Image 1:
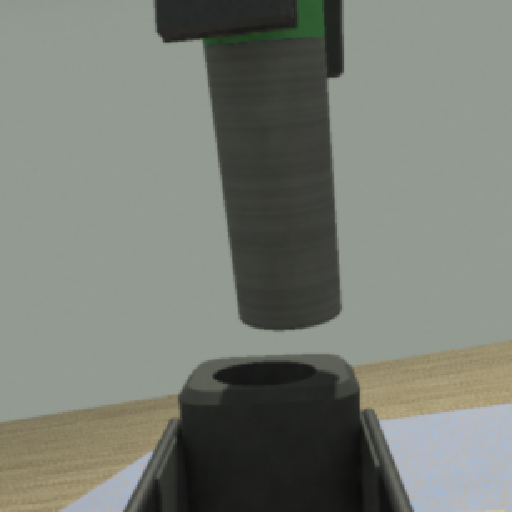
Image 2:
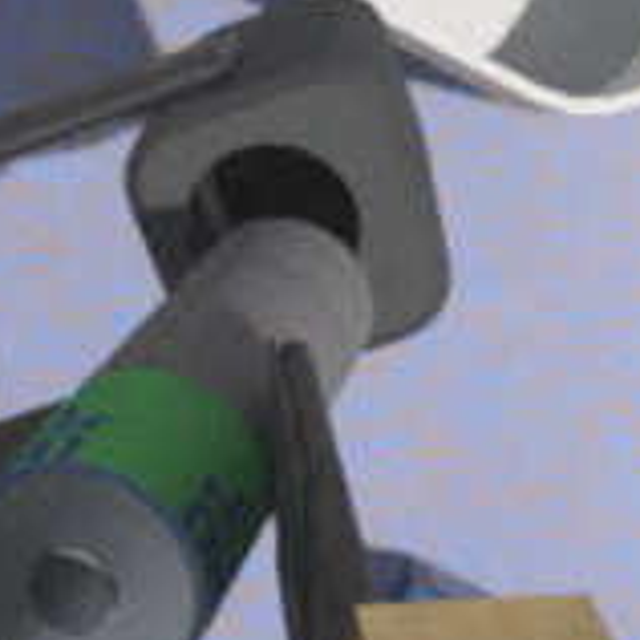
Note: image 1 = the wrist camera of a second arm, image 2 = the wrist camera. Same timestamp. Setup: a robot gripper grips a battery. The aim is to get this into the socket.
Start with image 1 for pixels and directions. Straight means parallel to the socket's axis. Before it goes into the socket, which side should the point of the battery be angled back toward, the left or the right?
It should be angled back toward the left.
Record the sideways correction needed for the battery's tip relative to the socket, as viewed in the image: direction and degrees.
Left, 3°
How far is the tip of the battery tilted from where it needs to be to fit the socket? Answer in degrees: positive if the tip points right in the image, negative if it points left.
+3°
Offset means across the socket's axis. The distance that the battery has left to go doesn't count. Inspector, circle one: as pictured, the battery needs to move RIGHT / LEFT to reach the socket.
Left
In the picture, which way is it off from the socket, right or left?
right
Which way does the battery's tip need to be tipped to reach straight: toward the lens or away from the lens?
Toward the lens, by 11°.
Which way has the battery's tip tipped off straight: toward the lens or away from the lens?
Away from the lens, by 11°.
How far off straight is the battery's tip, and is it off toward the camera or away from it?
11°, away from the camera
